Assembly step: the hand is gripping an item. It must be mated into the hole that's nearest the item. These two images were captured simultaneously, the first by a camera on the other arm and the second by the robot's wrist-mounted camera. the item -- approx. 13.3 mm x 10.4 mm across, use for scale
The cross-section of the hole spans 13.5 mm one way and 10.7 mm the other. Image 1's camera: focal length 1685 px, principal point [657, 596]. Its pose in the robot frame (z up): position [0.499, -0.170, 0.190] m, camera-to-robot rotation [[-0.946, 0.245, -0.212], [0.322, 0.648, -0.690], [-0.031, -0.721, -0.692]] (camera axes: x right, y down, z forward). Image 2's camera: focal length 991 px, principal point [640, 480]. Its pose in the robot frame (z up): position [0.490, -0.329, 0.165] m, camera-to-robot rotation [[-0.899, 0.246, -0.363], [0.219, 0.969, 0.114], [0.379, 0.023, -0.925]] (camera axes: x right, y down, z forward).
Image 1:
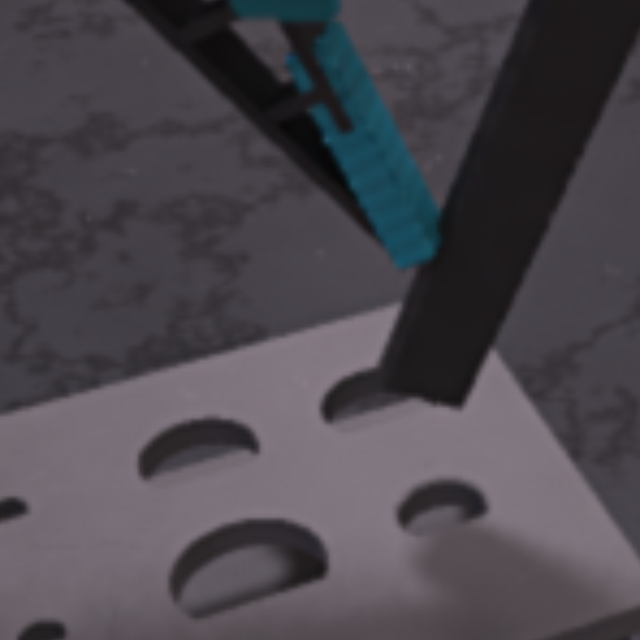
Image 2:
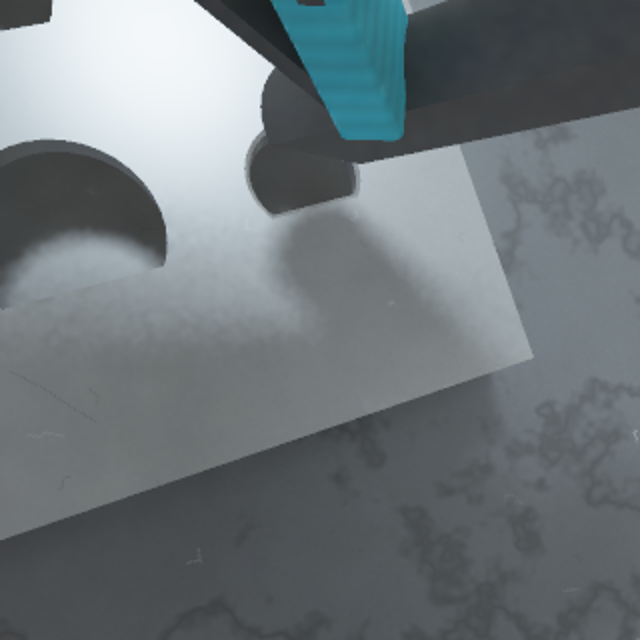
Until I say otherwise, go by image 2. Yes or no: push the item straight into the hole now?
No. Swing the item's top 26 deg left, pivoting on its tip. Twist it 19 deg counterclockwise, as seen from its top. Then push it straight in.
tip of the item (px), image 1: [422, 382]
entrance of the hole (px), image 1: [442, 508]
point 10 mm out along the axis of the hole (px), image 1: [434, 456]
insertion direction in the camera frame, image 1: [0.03, 0.72, 0.69]
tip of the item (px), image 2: [317, 119]
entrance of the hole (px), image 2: [303, 174]
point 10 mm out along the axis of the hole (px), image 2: [309, 153]
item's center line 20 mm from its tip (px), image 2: [425, 90]
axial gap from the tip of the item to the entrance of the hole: 23.5 mm
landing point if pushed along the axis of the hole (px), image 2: [303, 175]
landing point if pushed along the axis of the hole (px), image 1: [442, 509]
